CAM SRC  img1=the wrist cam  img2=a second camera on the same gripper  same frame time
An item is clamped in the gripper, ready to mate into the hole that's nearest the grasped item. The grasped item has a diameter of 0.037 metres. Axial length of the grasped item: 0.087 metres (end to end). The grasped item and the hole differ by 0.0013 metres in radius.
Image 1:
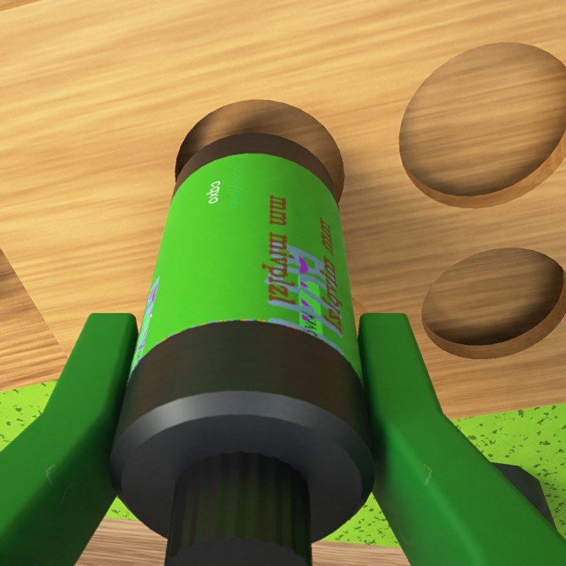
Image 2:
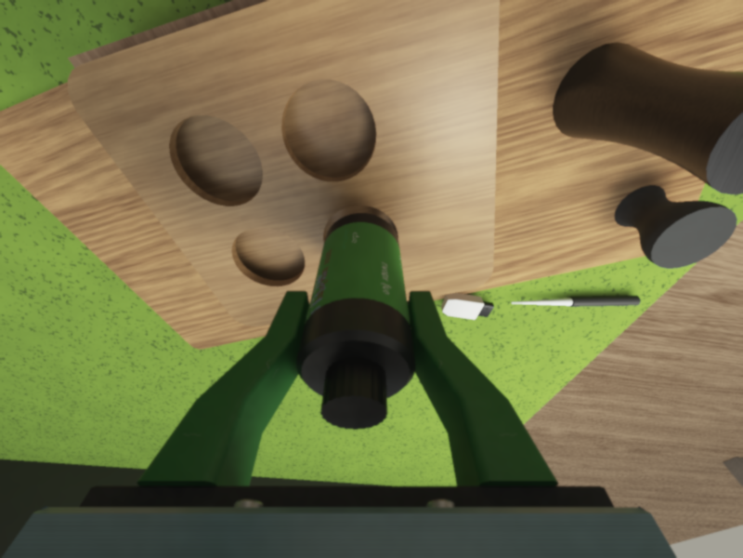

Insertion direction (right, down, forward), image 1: [0.00, -0.62, 0.78]
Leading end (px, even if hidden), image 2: (362, 244)
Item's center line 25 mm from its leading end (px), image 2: (360, 275)
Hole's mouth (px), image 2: (360, 240)
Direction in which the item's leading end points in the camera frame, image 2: [0.00, -0.62, 0.78]
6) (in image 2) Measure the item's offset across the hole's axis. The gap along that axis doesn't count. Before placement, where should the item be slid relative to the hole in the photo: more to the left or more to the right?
It should be slid more to the left.
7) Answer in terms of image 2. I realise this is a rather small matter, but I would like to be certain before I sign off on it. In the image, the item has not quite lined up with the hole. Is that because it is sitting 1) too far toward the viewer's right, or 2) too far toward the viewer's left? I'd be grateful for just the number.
1
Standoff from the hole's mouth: 0.74 cm
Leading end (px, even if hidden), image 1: (255, 204)
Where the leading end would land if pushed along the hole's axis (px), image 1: (256, 187)
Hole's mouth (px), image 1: (259, 180)
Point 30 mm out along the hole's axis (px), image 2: (359, 275)
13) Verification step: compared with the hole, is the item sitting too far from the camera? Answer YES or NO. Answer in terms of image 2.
NO
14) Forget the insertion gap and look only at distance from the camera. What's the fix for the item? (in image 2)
Move it away from the camera.
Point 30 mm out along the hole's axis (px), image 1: (256, 255)
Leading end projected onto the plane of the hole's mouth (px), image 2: (362, 237)
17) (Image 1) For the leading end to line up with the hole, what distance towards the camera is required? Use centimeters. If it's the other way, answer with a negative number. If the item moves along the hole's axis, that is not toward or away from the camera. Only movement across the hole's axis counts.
+0.19
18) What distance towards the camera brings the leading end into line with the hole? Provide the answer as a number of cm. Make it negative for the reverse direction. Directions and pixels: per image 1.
+0.19
